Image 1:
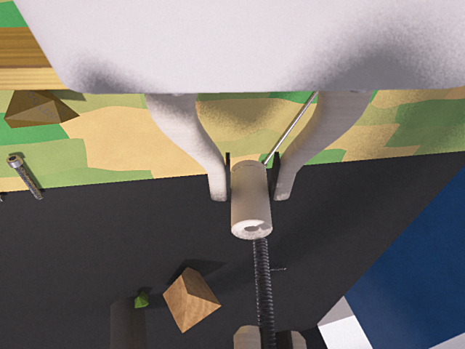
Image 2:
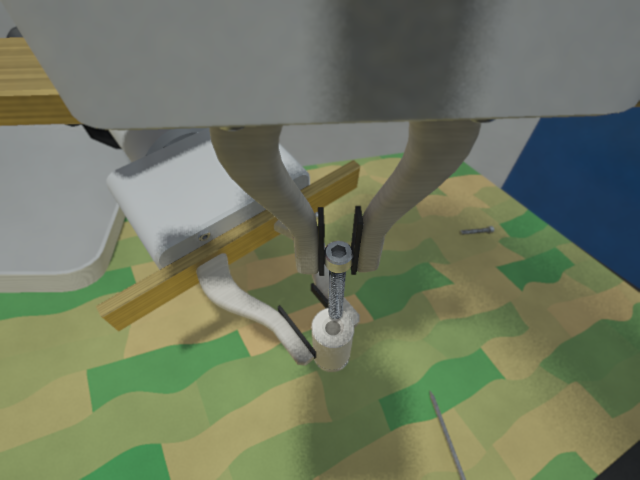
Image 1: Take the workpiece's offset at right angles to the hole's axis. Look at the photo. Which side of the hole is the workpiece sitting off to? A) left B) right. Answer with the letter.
B
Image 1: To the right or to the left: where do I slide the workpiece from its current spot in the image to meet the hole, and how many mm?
To the left, 2.7 mm
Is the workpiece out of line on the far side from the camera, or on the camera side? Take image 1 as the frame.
On the camera side, 1.8 mm.
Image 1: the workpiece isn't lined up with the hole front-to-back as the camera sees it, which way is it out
forward, toward the camera
